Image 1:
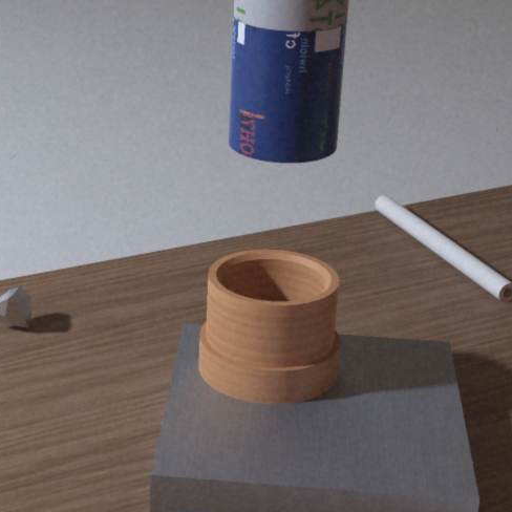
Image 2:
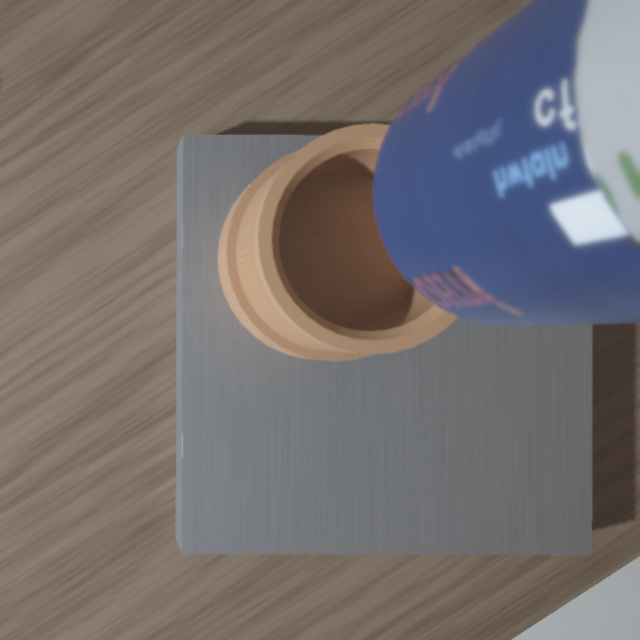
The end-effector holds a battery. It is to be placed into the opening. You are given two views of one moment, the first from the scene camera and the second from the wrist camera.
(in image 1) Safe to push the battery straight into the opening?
Yes. It's lined up and straight, so push it straight in.
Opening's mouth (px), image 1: [273, 276]
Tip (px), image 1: [282, 145]
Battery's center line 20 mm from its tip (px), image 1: [286, 81]
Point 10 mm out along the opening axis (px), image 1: [275, 247]
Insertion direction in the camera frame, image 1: [-0.03, 0.90, 0.43]
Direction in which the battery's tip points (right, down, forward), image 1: [-0.03, 0.90, 0.43]
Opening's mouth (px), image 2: [373, 238]
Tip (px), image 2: [506, 191]
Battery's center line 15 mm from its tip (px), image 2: [585, 163]
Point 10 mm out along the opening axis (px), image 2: [394, 231]
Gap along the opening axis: 44.0 mm
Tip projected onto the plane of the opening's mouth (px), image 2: [374, 238]
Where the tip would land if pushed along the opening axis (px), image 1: [274, 276]

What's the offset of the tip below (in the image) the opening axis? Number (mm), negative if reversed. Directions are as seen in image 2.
0.1
